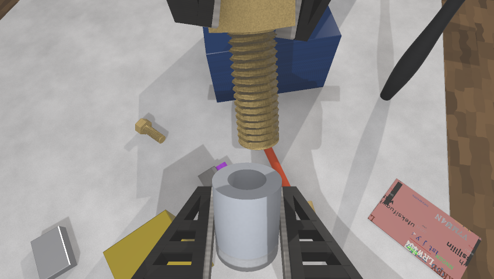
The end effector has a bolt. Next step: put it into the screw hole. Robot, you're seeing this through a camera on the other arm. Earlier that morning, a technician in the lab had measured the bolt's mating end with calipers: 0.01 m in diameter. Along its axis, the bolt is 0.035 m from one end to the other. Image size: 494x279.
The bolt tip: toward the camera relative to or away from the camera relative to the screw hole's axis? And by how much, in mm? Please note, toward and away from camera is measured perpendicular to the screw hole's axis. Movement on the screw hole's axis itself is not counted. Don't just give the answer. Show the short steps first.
Tip at (258, 140), screw hole at (247, 178)
Gap along the axis ≈ 12.2 mm
Pushed straight in, it lands at (258, 184)
Its miss has a component of 4.9 px toward the camera
Scale that way ≈ 2.05 px/mm
Offset = 4.9 / 2.05 = 2.4 mm
Answer: Toward, 2.4 mm
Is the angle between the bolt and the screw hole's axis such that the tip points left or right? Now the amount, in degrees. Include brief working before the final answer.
Tip at (258, 140)
20 mm back along its center line: (253, 54)
If it were straight, that would be at (260, 53)
The difference has a component of 7.2 px left
At about 4.83 px/mm, that's 7.2 / 4.83 = 1.5 mm
Its rear end leans asin(1.5 / 20) = 4° that way, so its tip points right
Answer: Right, 4 degrees
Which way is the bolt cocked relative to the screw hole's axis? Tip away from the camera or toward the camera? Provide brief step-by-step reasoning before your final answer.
Tip at (258, 140)
20 mm back along its center line: (253, 54)
If it were straight, that would be at (260, 53)
The difference has a component of 0.9 px toward the camera
At about 0.49 px/mm, that's 0.9 / 0.49 = 1.8 mm
Its rear end leans asin(1.8 / 20) = 5° that way, so its tip points away from the camera
Answer: Away
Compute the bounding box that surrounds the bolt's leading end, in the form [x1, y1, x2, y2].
[239, 131, 279, 150]
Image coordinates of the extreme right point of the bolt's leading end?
(278, 139)
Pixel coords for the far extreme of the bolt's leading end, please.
(258, 131)
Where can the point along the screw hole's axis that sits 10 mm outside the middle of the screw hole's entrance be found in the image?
(247, 144)
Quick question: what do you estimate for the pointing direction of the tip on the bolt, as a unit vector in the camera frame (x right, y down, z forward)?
[0.08, 0.88, 0.47]
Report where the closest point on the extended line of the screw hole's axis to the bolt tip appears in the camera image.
(247, 136)
